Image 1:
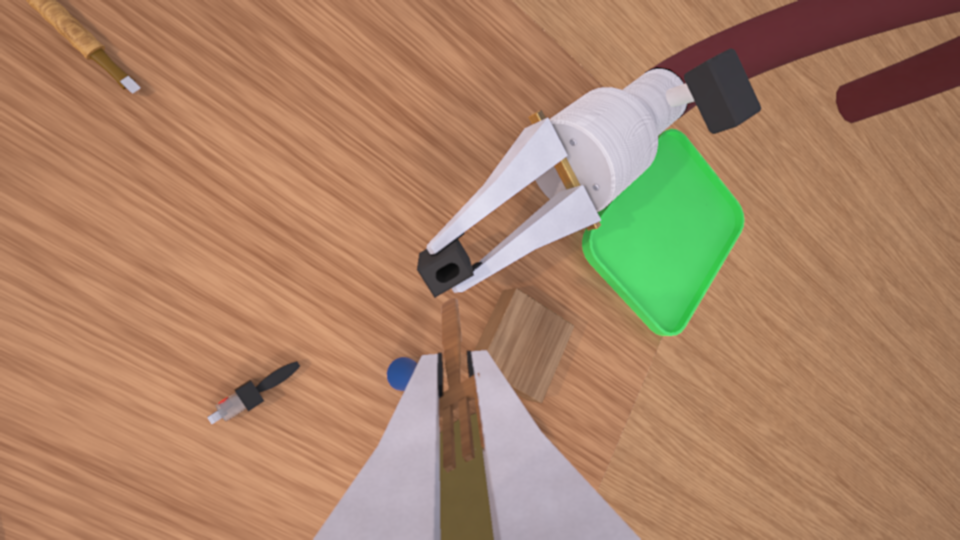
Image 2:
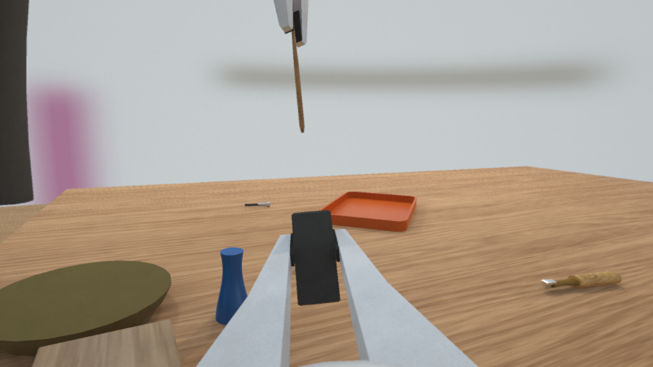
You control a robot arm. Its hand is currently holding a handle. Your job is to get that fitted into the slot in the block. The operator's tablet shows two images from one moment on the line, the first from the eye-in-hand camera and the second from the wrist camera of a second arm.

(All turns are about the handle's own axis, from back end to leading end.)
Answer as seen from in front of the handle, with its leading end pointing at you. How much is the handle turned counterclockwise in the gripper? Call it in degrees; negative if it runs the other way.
-27
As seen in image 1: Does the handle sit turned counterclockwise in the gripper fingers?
Yes
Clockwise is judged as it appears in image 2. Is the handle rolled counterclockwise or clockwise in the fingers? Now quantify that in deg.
Clockwise, 27 degrees
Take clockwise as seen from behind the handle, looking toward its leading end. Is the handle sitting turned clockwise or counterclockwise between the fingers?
Counterclockwise
